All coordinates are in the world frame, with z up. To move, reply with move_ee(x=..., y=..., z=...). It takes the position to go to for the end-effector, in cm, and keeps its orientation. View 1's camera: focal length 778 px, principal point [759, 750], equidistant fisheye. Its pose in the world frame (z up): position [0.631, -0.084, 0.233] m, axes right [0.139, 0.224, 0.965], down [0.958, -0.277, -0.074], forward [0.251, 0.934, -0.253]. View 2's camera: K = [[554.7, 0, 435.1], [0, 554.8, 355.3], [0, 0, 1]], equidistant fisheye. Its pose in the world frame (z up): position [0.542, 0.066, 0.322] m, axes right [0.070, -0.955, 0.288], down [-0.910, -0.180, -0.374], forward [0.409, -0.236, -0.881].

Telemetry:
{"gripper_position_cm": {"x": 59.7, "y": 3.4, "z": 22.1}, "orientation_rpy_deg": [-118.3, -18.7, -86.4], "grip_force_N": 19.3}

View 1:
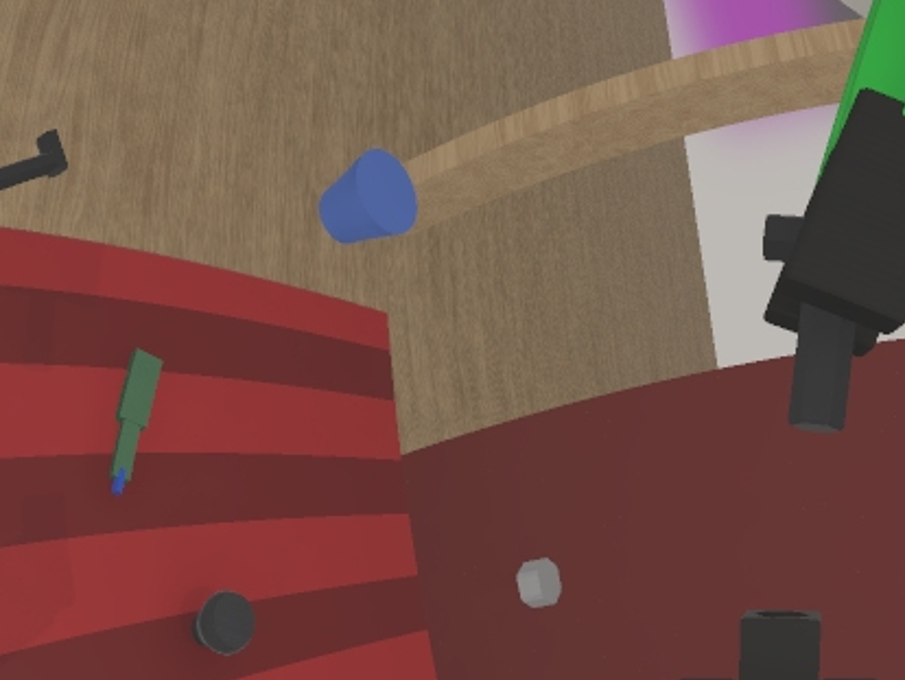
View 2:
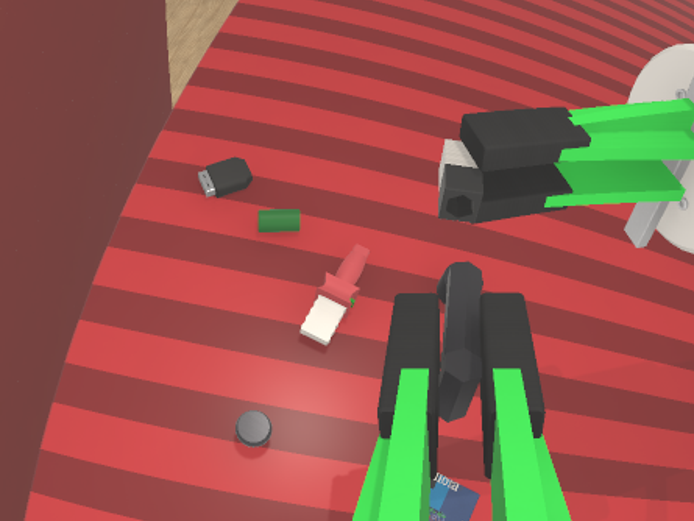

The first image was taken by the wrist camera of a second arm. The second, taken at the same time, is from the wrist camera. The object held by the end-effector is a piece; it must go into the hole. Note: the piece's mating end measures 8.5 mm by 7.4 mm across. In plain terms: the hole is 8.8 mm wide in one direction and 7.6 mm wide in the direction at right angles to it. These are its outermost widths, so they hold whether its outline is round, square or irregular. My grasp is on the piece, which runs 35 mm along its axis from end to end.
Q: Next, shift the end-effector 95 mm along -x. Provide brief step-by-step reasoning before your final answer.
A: Now at {"x": 59.7, "y": 3.4, "z": 22.1}
Move by {"x": -9.5, "y": 0.0, "z": 0.0}
x: 59.7 - 9.5 = 50.2
y: 3.4 + 0.0 = 3.4
z: 22.1 + 0.0 = 22.1
So: move_ee(x=50.2, y=3.4, z=22.1)
